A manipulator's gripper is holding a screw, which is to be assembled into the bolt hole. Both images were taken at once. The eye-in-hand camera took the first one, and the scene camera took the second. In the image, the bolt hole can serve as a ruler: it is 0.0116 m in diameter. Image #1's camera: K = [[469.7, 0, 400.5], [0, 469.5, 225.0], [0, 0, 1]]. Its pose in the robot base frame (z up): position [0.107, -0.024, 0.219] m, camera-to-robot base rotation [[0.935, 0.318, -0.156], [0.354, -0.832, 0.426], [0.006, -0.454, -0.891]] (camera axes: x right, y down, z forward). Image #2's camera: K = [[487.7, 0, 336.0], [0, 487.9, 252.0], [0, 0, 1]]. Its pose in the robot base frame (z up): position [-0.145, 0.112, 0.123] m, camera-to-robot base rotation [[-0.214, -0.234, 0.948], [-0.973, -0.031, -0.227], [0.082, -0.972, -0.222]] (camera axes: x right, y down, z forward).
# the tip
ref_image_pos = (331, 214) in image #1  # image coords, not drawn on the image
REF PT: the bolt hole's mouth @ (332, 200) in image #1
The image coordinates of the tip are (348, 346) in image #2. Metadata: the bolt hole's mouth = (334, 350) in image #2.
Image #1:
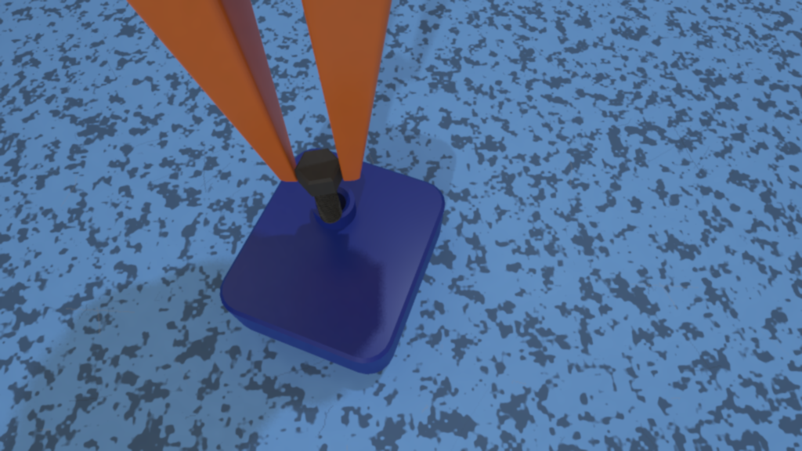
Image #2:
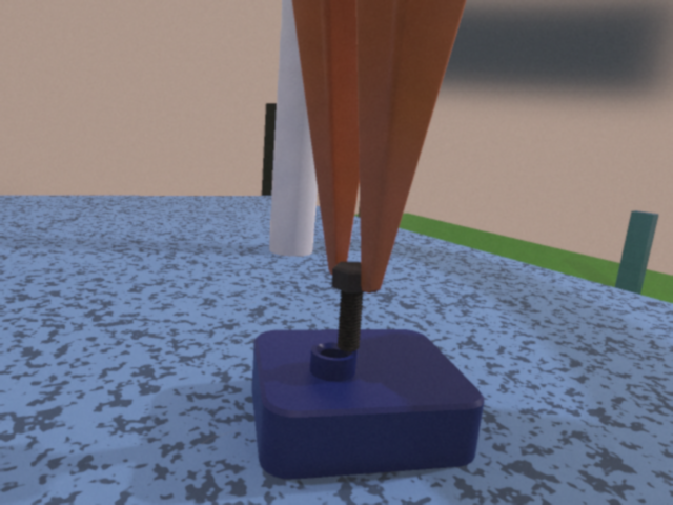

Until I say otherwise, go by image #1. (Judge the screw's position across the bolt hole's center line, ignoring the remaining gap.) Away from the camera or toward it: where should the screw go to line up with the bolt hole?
Away from it
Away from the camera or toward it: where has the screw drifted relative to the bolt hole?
Toward it
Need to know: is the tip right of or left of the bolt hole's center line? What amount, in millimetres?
left, 2.2 mm
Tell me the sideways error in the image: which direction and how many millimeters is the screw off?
Left, 2.2 mm
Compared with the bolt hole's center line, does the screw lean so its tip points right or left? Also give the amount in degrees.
0 degrees
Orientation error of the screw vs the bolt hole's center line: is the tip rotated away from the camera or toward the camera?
toward
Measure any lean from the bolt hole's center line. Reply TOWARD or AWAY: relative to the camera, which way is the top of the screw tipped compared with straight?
AWAY
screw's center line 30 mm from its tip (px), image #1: (320, 174)
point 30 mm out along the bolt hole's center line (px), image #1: (323, 162)
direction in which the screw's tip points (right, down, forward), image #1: [0.00, 0.49, 0.87]
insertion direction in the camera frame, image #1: [-0.01, 0.45, 0.89]
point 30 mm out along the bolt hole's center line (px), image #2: (340, 282)
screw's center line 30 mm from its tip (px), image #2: (352, 280)
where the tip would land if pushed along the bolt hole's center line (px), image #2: (348, 347)
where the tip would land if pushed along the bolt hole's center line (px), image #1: (331, 214)
